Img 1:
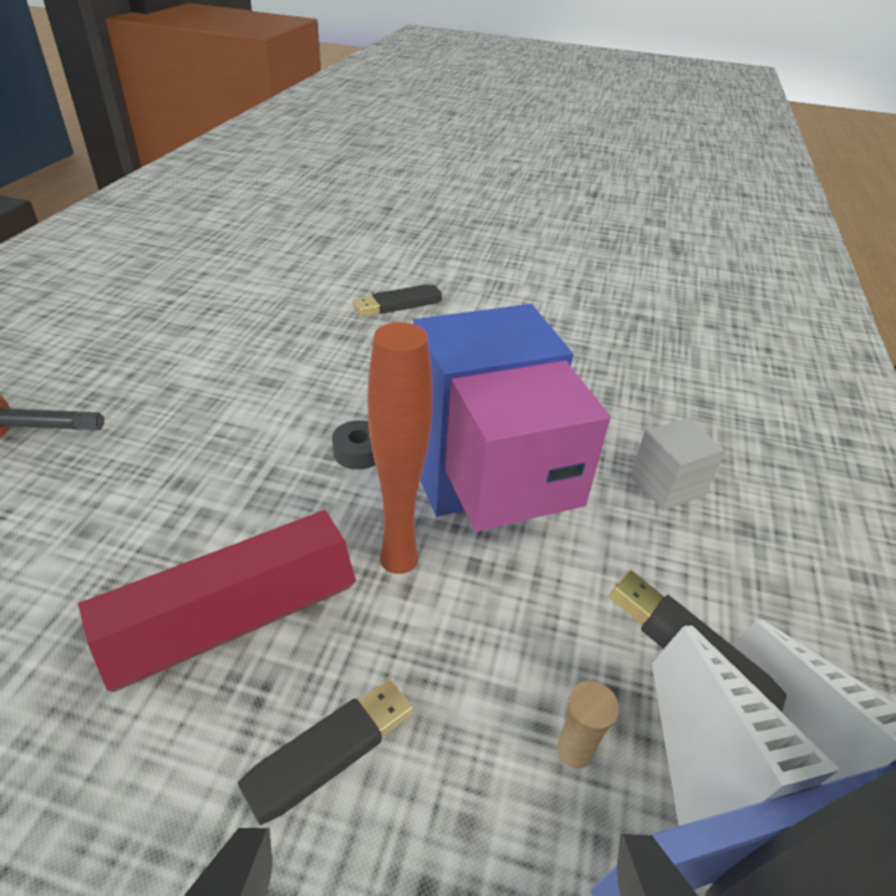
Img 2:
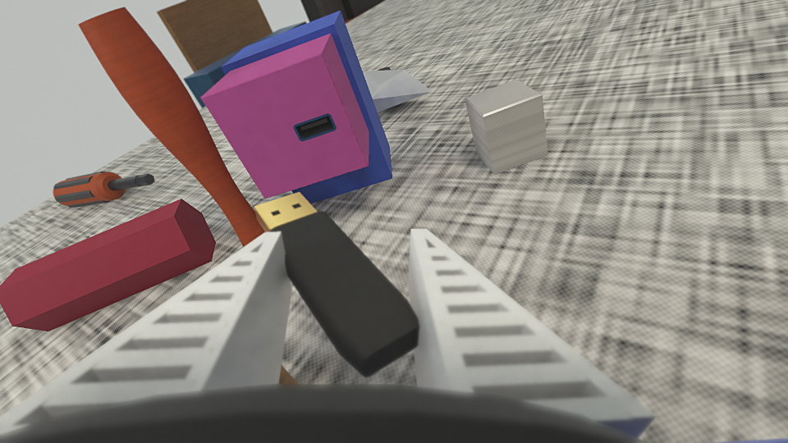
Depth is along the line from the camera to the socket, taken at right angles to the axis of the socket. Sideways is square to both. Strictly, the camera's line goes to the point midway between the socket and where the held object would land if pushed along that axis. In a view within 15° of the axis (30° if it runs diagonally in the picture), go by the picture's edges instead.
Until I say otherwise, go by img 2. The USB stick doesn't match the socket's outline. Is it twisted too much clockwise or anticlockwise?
clockwise
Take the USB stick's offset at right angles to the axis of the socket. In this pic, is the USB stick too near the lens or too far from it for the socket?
Too far
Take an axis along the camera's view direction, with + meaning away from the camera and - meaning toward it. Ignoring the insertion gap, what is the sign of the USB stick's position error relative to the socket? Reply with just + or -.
+
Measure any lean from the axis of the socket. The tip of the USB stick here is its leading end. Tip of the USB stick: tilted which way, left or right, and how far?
30.4° to the left
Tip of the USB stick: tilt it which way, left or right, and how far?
30.4° to the right
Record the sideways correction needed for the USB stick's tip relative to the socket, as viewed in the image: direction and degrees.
Right, 30.4°
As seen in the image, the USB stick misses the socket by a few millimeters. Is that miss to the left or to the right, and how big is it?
To the left, 2.8 mm
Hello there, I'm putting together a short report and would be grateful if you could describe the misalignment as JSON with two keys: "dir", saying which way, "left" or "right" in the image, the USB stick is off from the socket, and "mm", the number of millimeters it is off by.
{"dir": "left", "mm": 2.8}
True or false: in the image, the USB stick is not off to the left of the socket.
False
